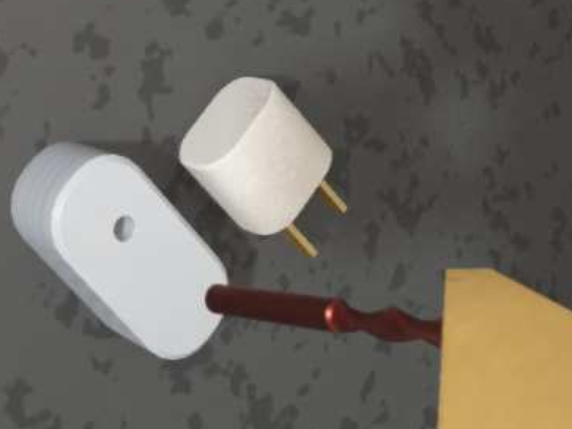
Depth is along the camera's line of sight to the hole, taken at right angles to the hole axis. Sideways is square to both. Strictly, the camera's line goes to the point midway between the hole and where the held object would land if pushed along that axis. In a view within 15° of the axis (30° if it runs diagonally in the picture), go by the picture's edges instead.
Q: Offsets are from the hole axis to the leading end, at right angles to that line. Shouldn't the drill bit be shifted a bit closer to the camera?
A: No
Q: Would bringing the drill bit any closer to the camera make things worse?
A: Yes
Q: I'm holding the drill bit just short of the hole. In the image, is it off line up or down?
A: down
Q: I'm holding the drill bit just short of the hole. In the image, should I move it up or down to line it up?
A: up
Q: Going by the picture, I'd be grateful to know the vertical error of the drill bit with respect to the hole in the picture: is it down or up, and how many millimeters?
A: Down, 5 mm
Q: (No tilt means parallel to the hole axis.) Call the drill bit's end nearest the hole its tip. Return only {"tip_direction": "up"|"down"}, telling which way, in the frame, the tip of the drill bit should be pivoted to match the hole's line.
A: {"tip_direction": "up"}
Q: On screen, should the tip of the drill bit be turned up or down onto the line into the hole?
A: up
